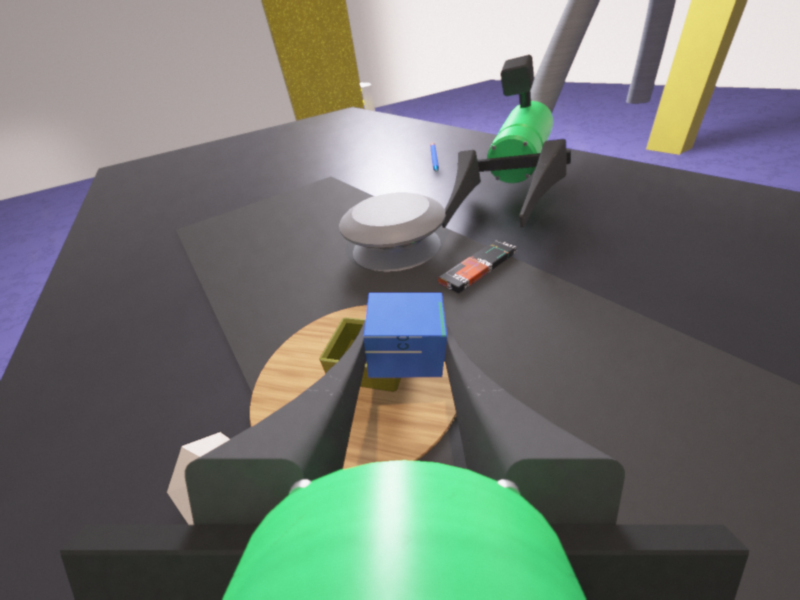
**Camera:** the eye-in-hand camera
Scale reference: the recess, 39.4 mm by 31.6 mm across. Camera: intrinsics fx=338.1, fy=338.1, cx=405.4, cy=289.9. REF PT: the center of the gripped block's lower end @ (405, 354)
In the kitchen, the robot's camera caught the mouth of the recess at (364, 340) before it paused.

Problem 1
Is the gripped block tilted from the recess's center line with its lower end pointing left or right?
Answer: Left

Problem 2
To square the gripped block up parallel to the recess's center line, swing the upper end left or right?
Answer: Left

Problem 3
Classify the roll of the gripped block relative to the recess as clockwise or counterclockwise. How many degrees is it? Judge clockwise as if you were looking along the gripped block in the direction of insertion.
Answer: Counterclockwise, 14.6°

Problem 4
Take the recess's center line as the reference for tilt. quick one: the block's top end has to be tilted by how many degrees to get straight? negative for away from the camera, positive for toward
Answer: -4.1°

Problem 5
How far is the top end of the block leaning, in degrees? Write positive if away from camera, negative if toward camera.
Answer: -4.1°

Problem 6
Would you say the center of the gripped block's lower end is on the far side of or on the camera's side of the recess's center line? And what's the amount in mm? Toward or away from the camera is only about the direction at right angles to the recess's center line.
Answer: Camera's side, 27.9 mm

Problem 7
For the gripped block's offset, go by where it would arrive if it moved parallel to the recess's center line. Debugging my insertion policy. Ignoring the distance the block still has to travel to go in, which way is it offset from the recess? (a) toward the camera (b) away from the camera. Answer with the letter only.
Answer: a

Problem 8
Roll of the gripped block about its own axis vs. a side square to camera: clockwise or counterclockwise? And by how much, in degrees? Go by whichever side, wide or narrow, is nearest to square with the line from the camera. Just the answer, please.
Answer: Clockwise, 0.1°
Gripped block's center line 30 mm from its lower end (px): (405, 315)
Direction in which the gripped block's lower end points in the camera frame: [0.00, 0.76, 0.65]
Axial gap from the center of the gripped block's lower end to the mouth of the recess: 9.5 mm
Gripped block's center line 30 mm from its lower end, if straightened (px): (398, 313)
